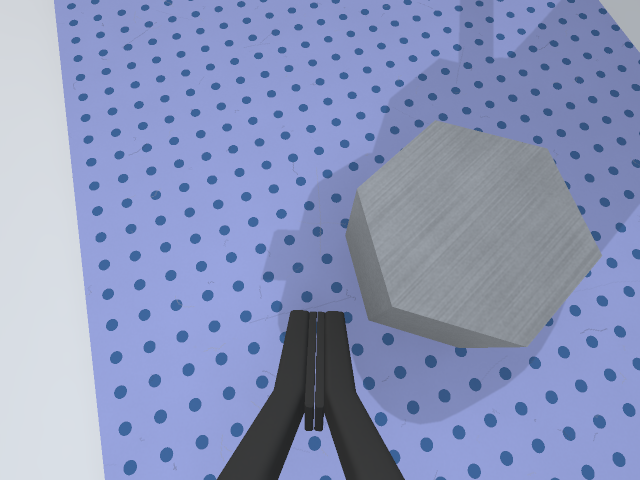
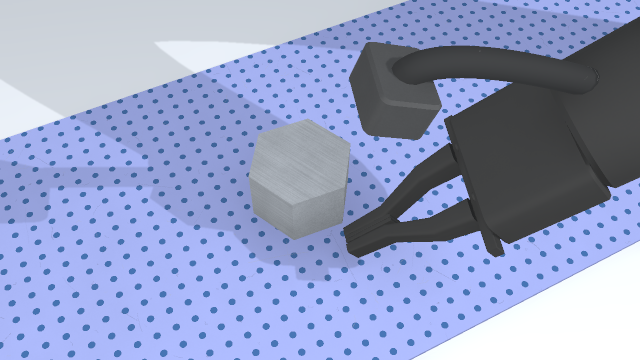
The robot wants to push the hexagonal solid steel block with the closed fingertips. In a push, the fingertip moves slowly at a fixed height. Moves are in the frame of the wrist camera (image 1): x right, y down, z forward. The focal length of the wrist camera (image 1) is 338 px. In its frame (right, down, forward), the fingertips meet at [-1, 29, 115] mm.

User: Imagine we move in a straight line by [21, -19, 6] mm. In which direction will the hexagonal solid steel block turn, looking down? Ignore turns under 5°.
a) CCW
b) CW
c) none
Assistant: b

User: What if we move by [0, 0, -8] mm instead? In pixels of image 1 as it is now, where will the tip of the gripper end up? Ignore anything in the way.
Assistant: [316, 329]

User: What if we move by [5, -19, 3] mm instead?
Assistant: [332, 268]

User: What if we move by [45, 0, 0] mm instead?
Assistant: [449, 323]
